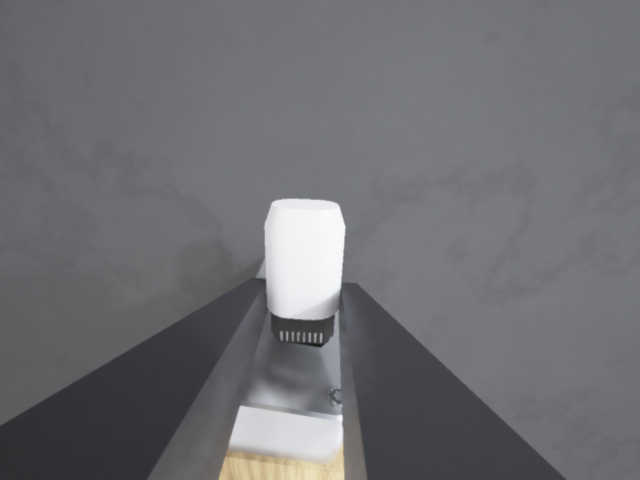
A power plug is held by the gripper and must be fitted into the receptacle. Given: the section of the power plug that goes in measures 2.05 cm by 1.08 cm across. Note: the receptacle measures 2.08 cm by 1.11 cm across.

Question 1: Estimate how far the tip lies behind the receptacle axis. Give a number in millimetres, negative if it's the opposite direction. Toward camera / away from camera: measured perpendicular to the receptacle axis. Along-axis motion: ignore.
-5.8
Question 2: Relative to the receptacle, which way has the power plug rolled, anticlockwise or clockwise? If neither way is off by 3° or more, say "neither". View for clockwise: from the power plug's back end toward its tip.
neither
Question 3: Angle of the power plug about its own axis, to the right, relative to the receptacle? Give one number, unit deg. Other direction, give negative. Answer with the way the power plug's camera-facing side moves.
-1.6
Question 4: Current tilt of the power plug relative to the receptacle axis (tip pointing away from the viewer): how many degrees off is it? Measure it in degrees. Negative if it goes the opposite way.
-1.7
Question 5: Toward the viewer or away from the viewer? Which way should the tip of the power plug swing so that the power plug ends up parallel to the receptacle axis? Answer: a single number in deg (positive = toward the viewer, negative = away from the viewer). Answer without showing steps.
-1.7
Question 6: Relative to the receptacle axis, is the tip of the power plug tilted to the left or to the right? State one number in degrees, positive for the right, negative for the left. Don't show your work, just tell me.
10.1
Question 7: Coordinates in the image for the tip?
(302, 331)
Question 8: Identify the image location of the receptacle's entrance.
(301, 333)
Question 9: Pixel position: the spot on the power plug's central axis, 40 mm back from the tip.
(305, 214)
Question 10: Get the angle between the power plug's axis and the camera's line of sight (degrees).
52.0°
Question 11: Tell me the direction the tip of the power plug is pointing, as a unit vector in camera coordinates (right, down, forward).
[-0.04, 0.94, 0.35]
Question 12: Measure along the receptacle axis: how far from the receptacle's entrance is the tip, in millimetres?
5.7 mm
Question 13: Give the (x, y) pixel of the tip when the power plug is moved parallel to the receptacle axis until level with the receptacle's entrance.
(299, 344)
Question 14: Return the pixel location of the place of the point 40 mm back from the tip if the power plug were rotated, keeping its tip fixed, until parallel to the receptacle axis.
(329, 219)
